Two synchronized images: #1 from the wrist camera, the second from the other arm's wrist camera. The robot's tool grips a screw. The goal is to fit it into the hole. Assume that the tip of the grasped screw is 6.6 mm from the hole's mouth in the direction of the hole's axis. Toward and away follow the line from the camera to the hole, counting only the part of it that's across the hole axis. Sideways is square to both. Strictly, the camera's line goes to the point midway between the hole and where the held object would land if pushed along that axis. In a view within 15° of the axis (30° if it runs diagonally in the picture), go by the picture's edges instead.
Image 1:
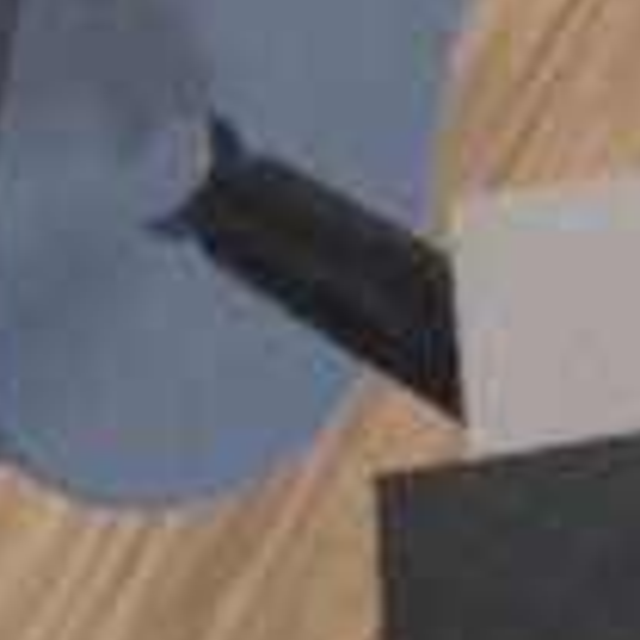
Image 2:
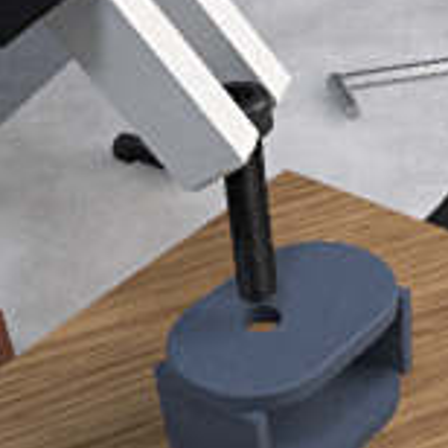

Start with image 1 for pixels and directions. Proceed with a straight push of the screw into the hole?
Yes. It's lined up and straight, so guide it straight in.
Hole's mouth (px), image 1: (190, 177)
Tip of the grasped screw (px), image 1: (246, 211)
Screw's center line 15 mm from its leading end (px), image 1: (386, 296)
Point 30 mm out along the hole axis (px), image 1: (473, 348)
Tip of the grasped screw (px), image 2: (258, 292)
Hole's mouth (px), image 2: (261, 318)
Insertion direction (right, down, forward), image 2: [0.06, 0.77, 0.63]
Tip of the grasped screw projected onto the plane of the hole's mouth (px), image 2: (261, 318)
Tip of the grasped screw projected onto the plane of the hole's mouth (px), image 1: (189, 177)
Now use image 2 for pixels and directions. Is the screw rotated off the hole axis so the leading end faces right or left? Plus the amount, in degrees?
0°
